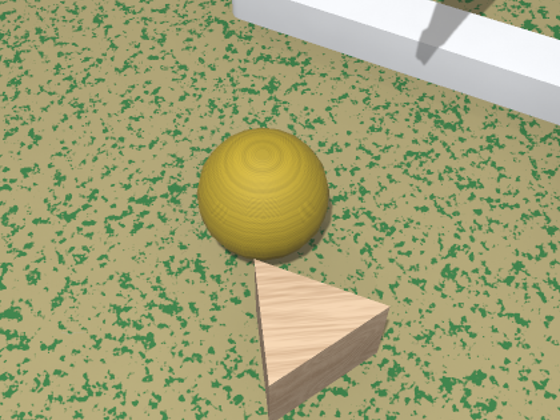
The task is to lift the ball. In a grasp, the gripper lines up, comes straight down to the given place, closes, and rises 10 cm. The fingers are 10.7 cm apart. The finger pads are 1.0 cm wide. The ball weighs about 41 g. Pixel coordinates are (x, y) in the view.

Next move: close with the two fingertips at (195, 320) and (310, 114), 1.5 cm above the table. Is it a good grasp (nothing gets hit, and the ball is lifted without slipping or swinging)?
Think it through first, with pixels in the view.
Way in: clear.
The fingers overlap it by 3.6 cm from their tips.
Width at the pads: 5.0 cm
Once gripped, the pads press on it head-on.
Weight: about 41 g
Center of mass: (263, 194), 0.2 cm horizontally from the middle of where it's gripped
The pads can hold that.
Answer: Yes
